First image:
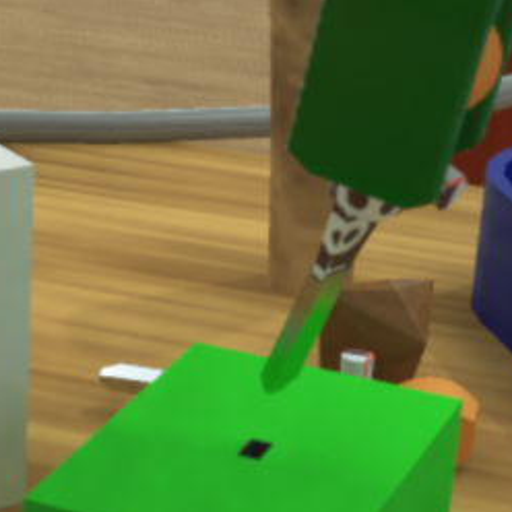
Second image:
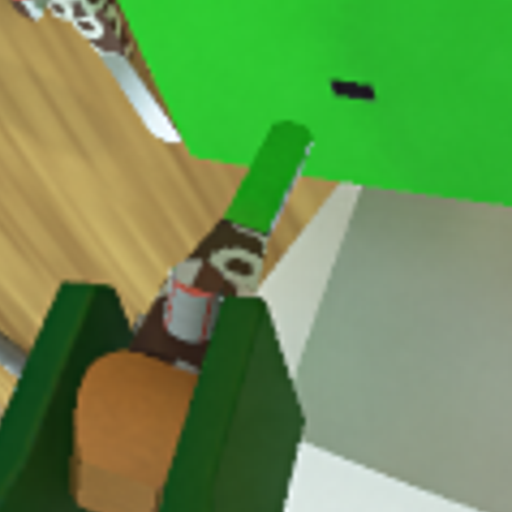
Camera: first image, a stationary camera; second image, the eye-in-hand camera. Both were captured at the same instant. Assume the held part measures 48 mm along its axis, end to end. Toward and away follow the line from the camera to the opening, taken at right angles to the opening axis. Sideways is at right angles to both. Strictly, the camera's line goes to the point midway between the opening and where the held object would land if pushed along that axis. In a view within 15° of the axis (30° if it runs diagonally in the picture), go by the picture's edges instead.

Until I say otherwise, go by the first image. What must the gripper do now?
Swing the held part's tail end 17° to the left and 14° further from the camera, pivoting on its leading end. Twist it 20° anticlockwise, as seen from its tail end. Move the held part 1.3 mm to the left and 3.8 mm nearer to the camera. Then slide it straight in.
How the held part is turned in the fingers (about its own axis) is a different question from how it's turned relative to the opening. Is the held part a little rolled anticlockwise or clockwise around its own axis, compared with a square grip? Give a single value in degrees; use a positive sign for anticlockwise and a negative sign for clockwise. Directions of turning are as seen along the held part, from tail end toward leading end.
-20
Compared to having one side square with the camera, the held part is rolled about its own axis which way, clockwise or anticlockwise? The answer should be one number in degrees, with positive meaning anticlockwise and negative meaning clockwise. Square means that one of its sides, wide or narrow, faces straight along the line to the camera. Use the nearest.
-27
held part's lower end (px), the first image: (272, 389)
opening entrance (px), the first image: (255, 449)
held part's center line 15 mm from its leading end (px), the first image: (324, 283)
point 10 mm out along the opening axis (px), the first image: (261, 362)
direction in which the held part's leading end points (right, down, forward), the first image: [-0.27, 0.74, 0.62]
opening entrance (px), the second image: (352, 90)
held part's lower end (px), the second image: (297, 127)
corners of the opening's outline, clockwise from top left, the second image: (330, 80), (370, 85), (375, 100), (335, 95)
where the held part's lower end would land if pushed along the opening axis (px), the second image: (314, 85)
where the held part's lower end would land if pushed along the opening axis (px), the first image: (268, 434)
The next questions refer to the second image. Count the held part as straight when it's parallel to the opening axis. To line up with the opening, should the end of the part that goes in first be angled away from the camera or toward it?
toward
